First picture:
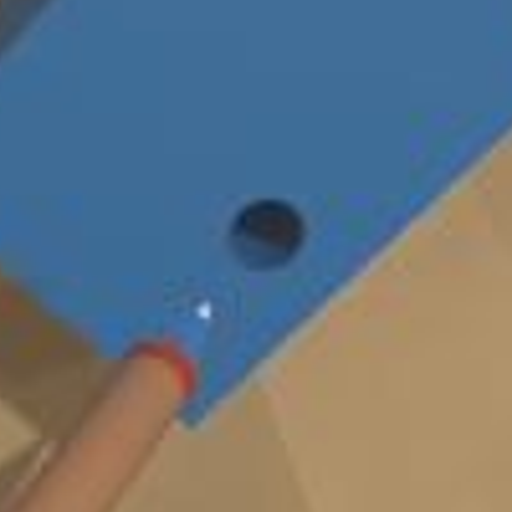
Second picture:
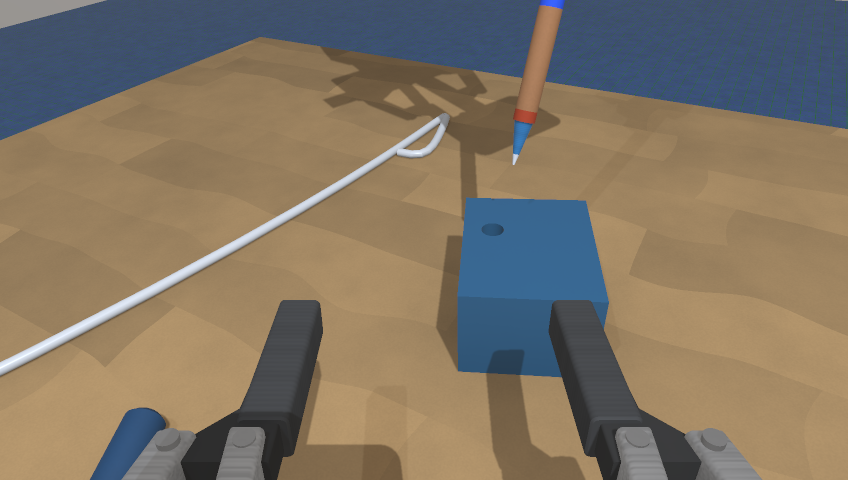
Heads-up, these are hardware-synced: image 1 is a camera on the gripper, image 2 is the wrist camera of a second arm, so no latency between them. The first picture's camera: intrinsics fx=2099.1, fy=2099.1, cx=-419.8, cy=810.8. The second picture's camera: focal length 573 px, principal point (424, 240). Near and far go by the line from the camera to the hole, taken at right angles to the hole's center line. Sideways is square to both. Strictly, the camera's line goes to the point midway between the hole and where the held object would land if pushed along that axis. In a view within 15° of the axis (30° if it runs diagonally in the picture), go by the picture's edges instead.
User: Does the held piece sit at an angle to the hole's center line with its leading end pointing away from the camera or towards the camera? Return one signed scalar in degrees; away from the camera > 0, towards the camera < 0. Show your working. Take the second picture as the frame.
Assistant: If it were straight, the held piece would be seen about 62° from end-on
It's seen about 81° from end-on
Its tail end leans 81 - 62 = 19° away from the camera, so its leading end points towards the camera
Answer: -19

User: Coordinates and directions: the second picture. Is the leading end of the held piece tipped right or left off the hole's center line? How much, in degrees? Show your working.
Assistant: Leading end at (513, 164)
50 mm back along its center line: (545, 29)
If it were straight, that would be at (521, 32)
The difference has a component of 26.1 px right
At about 2.93 px/mm, that's 26.1 / 2.93 = 8.9 mm
Its tail end leans asin(8.9 / 50) = 10° that way, so its leading end points left
Answer: left, 10°

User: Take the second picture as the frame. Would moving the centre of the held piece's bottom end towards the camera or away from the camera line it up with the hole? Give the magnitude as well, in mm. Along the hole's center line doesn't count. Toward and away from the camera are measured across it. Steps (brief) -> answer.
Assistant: The second picture: leading end at (513, 164), hole at (492, 229)
The first picture: leading end at (207, 307), hole at (266, 235)
Let g be the gap along the axis, d the offset away from the second picture's camera, and s the offset to the right in the second picture
s ≈ 6.9 mm
In the second picture it looks 25.3 mm out along the axis: 0.82 g + 0.57 d - 0.01 s = 25.3
In the first picture it looks -8.1 mm across the axis (right is positive): -0.88 d - 0.47 s = -8.1
Solving: g = 27.1 mm, d = 5.5 mm
Answer: towards, 5.5 mm
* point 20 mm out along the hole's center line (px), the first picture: (280, 291)
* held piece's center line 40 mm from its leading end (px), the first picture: (85, 477)
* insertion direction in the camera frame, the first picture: [0.18, -0.55, 0.82]
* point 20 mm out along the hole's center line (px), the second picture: (494, 187)
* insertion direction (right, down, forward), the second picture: [0.04, 0.81, 0.59]
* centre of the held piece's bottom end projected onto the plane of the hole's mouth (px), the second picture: (510, 222)
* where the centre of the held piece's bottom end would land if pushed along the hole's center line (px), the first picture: (193, 230)

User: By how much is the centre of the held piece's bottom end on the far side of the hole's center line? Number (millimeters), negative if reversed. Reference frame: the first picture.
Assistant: -3.2

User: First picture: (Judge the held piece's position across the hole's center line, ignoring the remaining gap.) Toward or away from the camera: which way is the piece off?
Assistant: Toward the camera

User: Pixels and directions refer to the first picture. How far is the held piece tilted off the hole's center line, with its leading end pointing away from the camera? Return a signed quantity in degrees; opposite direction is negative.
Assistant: -1

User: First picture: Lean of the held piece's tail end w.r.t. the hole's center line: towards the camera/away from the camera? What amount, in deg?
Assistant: away, 1°
